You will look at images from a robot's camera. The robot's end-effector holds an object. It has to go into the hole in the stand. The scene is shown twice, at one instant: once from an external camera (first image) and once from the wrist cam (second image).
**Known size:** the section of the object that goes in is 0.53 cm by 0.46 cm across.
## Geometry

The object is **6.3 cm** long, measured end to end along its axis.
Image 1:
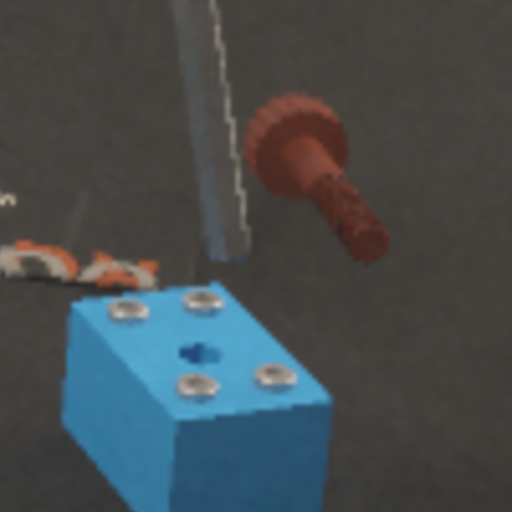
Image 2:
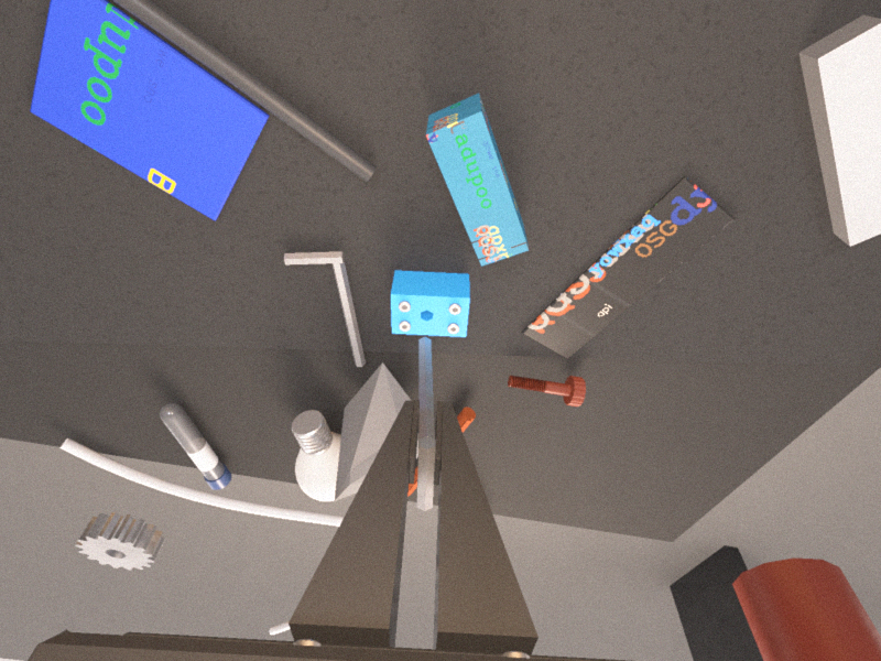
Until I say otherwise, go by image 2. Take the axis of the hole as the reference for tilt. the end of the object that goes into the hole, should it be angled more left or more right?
right

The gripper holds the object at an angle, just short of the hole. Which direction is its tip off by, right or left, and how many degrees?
Left, 3 degrees

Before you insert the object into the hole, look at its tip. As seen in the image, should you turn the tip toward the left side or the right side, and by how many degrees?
The right side, 3 degrees

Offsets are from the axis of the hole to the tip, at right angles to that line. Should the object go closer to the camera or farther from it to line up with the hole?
Closer

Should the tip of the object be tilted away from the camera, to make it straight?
No

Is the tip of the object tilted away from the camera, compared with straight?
Yes

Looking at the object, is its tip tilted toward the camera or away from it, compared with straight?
away
